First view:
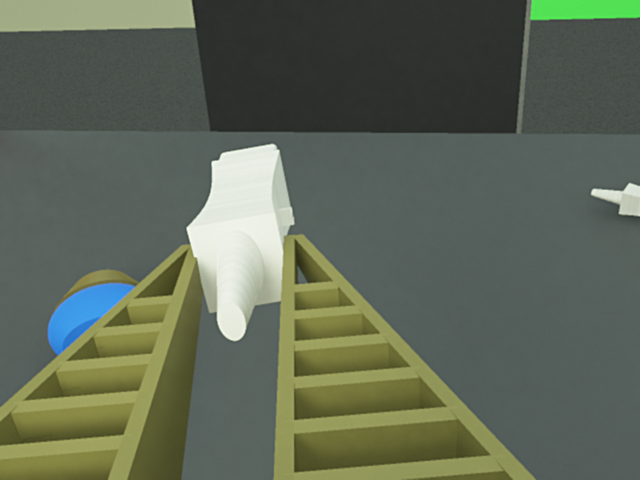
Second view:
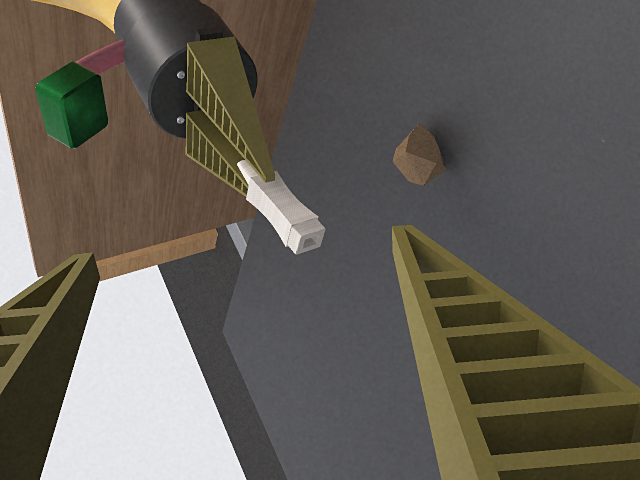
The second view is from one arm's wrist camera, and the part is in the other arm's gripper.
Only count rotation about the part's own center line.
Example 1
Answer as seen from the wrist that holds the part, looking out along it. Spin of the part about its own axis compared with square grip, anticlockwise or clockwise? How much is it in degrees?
Anticlockwise, 5°
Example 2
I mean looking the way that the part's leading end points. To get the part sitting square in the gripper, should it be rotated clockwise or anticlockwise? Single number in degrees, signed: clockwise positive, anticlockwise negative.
5
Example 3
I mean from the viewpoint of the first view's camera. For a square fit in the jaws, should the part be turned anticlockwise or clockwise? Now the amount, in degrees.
Clockwise, 5°
